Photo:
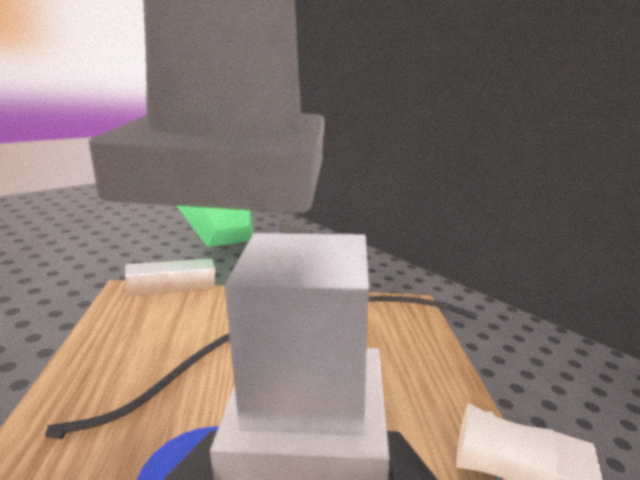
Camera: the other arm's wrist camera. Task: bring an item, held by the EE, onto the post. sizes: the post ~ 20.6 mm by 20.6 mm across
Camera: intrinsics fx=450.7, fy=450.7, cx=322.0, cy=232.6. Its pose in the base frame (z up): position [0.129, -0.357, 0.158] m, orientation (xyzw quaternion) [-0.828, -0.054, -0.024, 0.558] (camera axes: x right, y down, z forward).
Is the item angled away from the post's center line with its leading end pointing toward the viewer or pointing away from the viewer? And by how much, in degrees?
Away, 4°
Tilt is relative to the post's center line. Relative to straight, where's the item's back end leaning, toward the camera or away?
It's leaning toward the camera.
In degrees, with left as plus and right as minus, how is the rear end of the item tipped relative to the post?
-3°
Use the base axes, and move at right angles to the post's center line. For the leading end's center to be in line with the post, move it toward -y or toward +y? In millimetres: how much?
-y, 10.1 mm
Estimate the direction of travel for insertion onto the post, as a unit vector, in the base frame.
[0.11, -0.01, -0.99]
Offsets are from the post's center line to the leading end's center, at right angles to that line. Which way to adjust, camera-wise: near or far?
Near.
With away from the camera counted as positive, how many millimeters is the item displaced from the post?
12.7 mm
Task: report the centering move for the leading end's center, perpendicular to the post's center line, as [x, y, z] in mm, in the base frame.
[14.1, -10.1, 1.7]
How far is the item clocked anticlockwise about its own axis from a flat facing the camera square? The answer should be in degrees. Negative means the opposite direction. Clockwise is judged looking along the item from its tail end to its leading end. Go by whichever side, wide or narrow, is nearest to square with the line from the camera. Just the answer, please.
-15
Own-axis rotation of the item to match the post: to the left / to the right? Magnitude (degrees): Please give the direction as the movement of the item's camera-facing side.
0°
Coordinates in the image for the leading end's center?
(227, 175)
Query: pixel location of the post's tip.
(303, 257)
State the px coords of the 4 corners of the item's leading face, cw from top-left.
(91, 201), (171, 148), (322, 157), (309, 215)
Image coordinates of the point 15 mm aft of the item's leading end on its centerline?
(223, 86)
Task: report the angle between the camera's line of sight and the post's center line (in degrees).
66°
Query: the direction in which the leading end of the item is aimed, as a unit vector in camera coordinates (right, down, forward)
[-0.04, 0.91, 0.42]
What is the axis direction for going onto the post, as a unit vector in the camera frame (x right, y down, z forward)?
[0.01, 0.93, 0.36]
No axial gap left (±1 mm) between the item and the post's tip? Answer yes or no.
No
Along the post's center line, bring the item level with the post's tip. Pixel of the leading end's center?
(232, 233)
